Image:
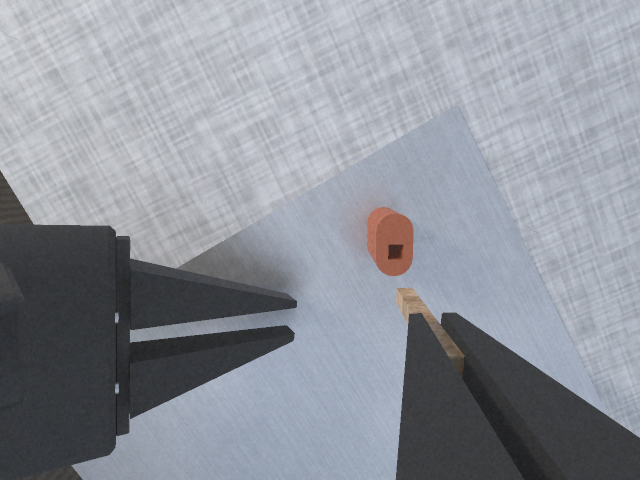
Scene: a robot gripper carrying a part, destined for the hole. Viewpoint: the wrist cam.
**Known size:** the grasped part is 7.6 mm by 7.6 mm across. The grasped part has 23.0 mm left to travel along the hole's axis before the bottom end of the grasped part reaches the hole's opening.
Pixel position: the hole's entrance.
(395, 252)
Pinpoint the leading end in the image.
(403, 295)
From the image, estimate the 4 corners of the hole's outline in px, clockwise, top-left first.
(388, 244), (403, 244), (403, 259), (388, 259)
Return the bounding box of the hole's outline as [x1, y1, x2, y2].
[388, 244, 403, 259]
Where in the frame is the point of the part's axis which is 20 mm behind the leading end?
(414, 311)
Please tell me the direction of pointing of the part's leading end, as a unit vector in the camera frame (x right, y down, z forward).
[-0.01, -0.19, 0.98]
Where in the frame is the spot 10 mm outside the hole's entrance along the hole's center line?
(399, 256)
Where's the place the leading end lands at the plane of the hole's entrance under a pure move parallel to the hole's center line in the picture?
(394, 280)
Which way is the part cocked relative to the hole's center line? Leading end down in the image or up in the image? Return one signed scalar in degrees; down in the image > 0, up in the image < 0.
-1
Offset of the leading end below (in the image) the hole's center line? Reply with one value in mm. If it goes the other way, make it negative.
16.1
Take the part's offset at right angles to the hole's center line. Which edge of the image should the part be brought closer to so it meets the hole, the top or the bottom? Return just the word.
top
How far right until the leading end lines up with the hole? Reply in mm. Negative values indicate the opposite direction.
0.3
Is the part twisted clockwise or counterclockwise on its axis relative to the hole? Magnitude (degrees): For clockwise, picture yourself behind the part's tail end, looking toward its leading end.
0°
